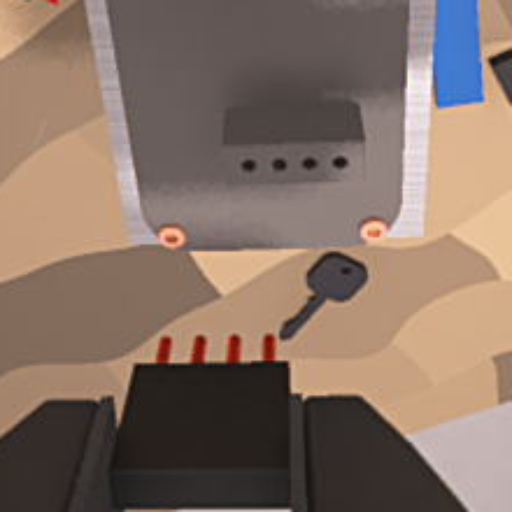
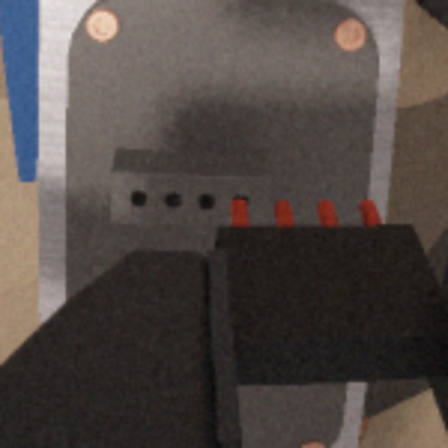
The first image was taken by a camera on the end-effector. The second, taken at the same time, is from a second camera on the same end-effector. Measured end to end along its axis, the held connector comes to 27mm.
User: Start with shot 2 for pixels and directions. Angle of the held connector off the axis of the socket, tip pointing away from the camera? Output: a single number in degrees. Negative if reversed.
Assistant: -11
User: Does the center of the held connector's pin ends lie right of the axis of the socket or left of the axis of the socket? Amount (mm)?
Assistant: Right, 14.4 mm
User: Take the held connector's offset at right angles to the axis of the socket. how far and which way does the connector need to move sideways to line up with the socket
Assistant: 14.4 mm left
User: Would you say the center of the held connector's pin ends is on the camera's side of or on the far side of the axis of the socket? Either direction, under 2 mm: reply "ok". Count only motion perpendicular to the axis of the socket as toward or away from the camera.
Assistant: Camera's side
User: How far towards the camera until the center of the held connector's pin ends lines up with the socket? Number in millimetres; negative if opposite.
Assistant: -7.4
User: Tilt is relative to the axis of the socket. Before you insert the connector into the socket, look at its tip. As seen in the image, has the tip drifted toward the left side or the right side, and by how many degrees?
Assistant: The right side, 2 degrees
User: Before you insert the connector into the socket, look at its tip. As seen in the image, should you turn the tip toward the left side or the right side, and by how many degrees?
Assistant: The left side, 2 degrees
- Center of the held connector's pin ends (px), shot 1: (217, 340)
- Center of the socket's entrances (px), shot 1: (294, 165)
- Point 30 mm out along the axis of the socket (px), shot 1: (299, 300)
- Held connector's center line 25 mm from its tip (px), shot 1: (202, 475)
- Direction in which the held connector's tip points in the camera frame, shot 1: [0.05, -0.34, 0.94]
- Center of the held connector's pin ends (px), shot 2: (303, 206)
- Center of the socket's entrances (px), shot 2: (190, 201)
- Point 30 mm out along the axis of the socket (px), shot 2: (195, 293)
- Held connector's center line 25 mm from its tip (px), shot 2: (337, 346)
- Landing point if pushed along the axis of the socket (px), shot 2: (276, 138)
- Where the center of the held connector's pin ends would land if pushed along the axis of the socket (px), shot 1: (225, 215)
